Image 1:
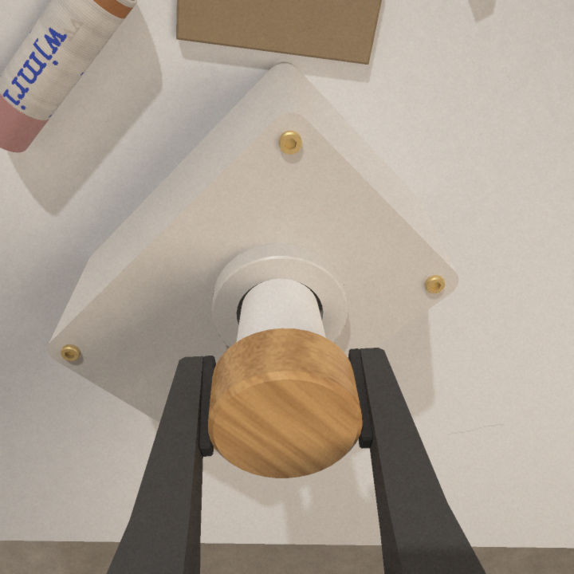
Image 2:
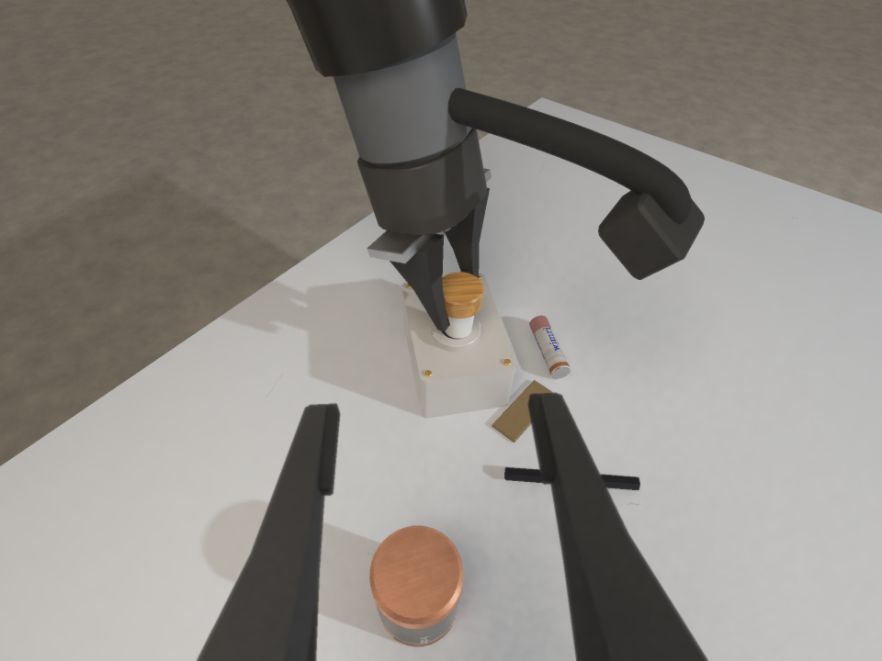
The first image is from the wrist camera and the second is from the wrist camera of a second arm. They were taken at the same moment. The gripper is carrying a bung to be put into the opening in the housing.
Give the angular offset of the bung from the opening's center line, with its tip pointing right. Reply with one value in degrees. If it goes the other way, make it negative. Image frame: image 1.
0
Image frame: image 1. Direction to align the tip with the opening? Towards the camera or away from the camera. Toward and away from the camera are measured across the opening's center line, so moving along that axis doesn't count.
Away
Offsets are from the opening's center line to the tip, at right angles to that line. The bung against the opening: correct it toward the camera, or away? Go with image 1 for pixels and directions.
away
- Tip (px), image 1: (279, 310)
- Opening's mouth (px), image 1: (279, 314)
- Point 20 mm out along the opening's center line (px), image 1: (282, 373)
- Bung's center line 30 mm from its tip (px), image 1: (284, 404)
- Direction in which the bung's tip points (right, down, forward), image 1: [-0.04, -0.56, 0.82]
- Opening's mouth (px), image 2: (455, 327)
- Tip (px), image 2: (457, 327)
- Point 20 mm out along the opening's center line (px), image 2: (457, 305)
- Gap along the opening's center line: 0.2 mm
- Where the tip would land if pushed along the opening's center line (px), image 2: (457, 328)
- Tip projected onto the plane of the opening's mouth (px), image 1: (279, 310)
